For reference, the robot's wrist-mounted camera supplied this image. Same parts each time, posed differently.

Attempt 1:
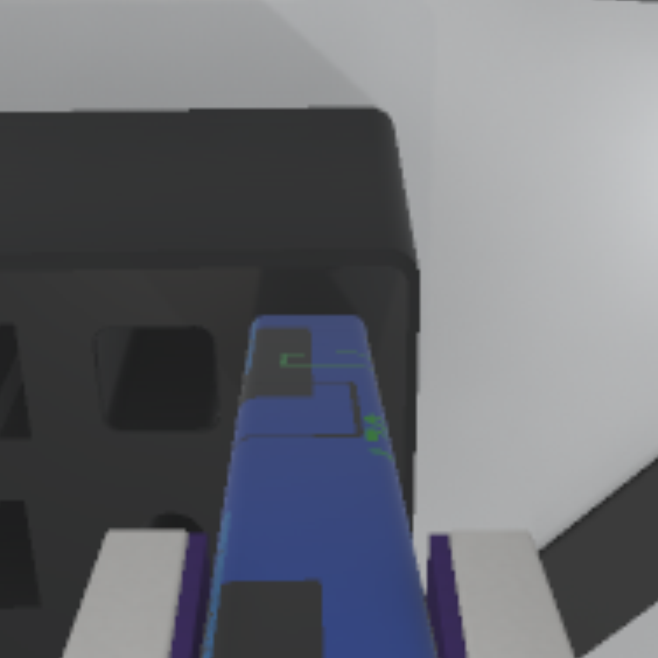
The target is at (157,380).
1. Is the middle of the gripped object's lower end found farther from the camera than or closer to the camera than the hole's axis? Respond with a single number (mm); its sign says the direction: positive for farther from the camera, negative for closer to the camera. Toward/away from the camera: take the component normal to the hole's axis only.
-5
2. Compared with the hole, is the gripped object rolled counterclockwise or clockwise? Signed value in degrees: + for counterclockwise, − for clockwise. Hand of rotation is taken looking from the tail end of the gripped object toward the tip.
-1
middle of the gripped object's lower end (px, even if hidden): (308,369)
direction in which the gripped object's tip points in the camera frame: [-0.02, -0.33, 0.94]
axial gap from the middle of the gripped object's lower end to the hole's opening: 1 mm

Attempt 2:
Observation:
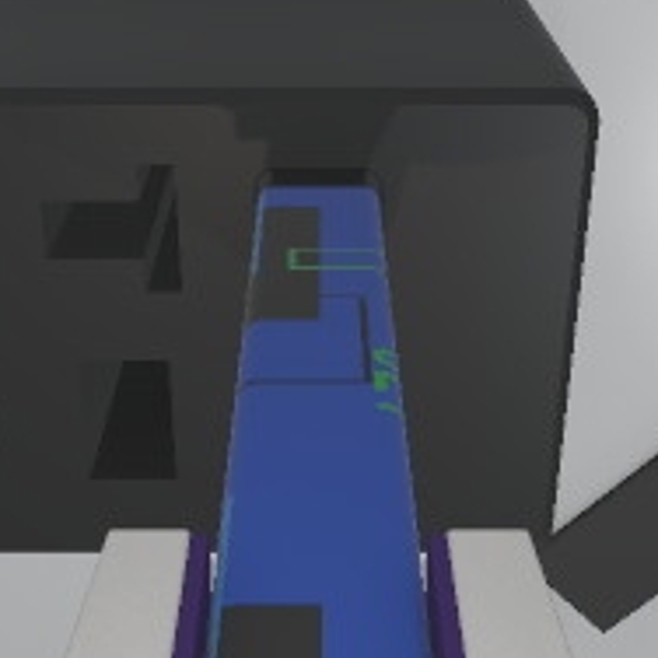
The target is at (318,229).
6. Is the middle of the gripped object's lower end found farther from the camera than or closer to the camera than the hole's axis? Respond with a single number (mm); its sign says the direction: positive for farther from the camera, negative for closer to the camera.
0
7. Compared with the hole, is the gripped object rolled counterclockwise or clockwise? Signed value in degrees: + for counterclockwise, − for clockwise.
0
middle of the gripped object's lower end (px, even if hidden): (318,241)
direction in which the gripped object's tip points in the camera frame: [0.00, -0.53, 0.85]
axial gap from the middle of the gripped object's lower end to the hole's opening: 4 mm

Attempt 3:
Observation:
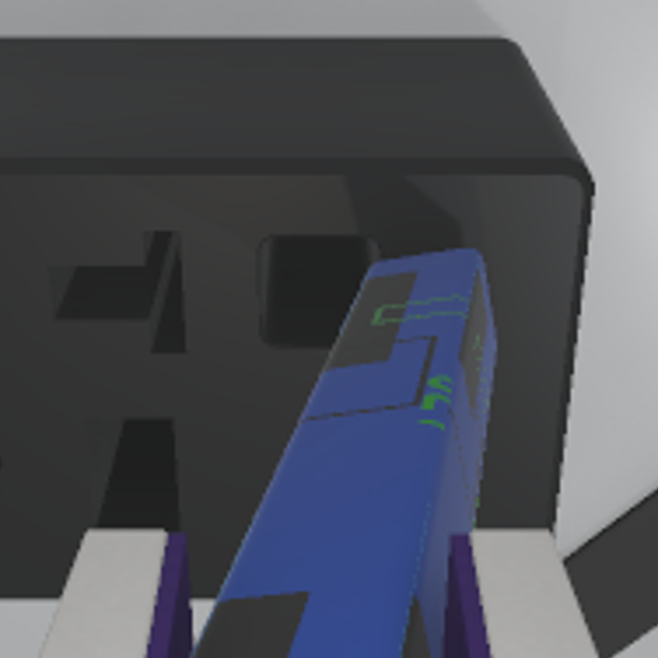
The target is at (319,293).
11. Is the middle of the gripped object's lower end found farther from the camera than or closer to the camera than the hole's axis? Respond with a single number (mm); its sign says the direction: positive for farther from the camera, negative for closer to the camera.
1
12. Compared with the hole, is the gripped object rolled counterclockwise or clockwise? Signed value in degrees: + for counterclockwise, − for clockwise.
12
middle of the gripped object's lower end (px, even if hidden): (433,308)
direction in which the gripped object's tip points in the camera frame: [0.16, -0.43, 0.89]
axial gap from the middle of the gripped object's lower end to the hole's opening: 4 mm

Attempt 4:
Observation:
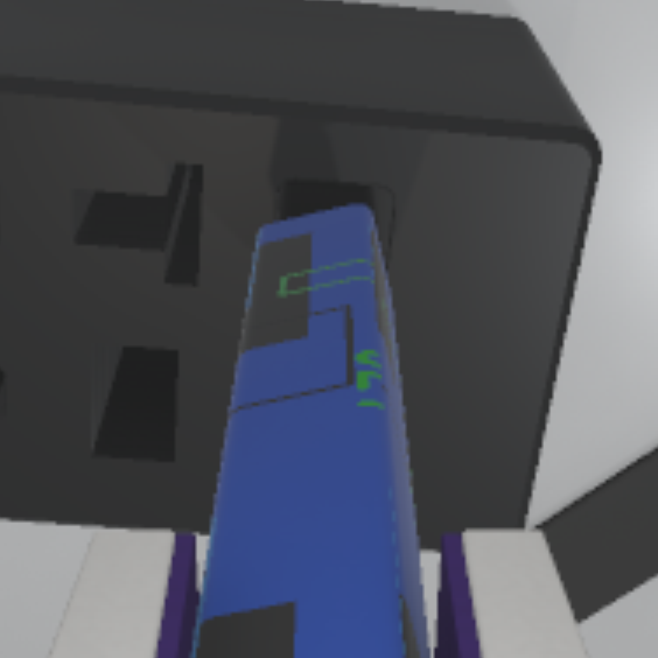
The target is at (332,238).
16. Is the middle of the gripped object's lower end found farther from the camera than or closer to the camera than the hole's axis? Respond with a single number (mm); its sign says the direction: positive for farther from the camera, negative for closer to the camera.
-1
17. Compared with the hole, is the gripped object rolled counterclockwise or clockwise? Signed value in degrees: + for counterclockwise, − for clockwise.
19
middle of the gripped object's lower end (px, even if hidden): (325,267)
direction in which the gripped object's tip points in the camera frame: [0.01, -0.49, 0.87]
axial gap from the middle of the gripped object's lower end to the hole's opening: 12 mm

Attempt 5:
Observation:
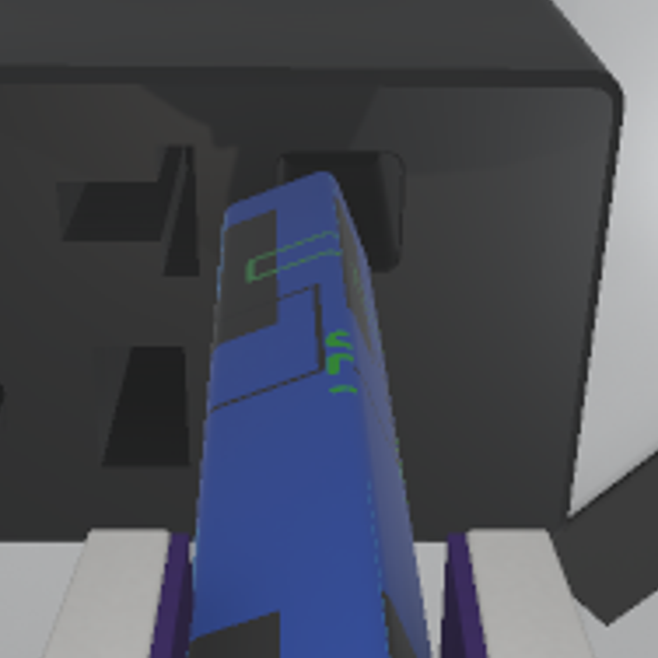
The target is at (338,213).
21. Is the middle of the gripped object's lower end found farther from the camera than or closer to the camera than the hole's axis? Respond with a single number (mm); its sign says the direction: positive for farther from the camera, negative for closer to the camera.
2
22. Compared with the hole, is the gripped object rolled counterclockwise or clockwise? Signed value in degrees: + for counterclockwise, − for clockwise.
21
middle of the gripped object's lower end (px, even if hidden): (296,239)
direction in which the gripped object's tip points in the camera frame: [-0.03, -0.53, 0.85]
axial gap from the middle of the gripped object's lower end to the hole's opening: 3 mm

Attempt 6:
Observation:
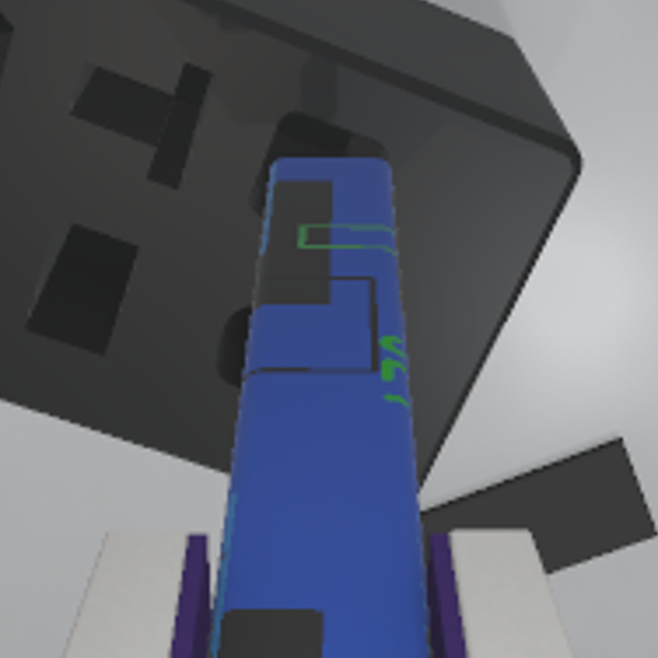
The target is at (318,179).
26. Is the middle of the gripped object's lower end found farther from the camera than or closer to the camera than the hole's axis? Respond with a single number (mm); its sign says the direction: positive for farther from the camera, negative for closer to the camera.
-3
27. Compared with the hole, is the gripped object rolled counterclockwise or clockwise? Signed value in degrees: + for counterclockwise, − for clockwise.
21
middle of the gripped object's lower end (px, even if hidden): (330,213)
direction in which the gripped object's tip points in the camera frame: [0.02, -0.56, 0.83]
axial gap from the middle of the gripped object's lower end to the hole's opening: 22 mm

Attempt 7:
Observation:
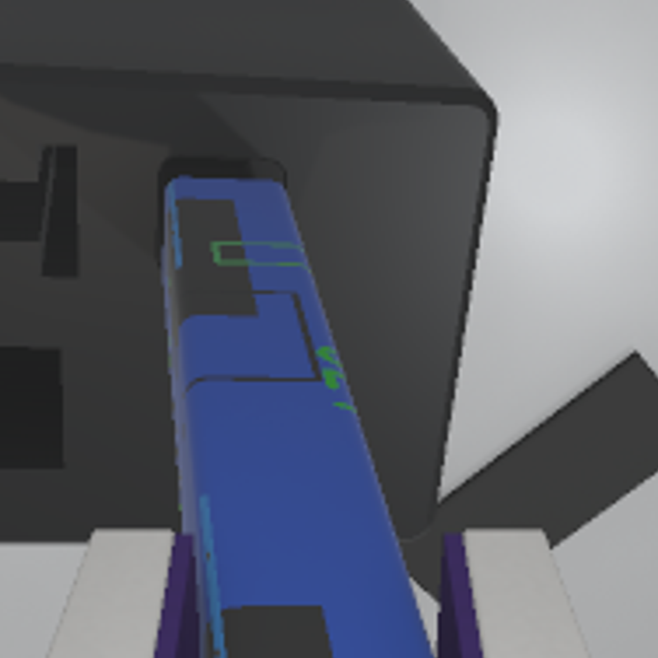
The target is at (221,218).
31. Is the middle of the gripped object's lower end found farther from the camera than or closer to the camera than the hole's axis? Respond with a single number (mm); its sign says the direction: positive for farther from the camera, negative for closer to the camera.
0
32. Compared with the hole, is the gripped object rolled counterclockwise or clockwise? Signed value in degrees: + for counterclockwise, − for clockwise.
0
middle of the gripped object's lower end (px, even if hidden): (223,234)
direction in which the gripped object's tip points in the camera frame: [-0.13, -0.53, 0.84]
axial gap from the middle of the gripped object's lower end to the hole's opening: 4 mm

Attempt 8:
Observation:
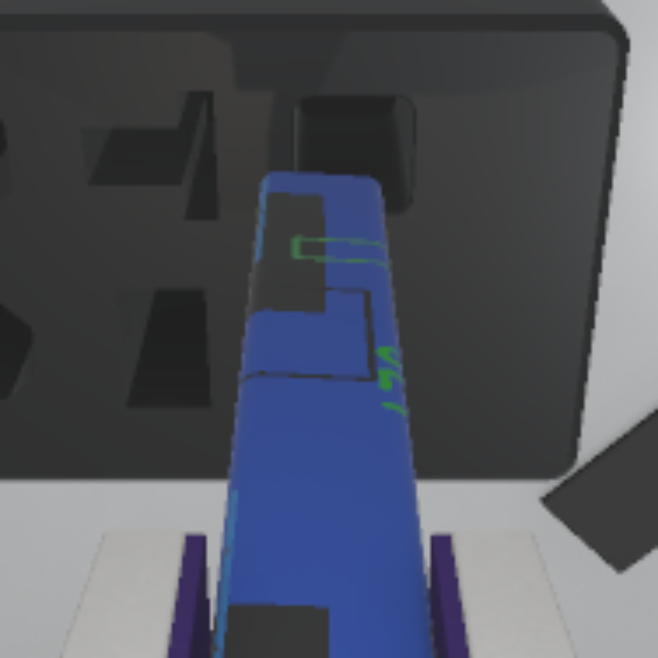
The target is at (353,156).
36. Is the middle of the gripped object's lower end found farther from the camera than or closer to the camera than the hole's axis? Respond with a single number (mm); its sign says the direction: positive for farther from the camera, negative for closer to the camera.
4
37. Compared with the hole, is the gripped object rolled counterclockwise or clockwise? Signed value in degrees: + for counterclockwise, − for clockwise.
-3
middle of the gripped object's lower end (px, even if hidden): (318,228)
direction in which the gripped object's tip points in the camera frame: [0.00, -0.54, 0.84]
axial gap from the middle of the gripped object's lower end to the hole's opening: 11 mm
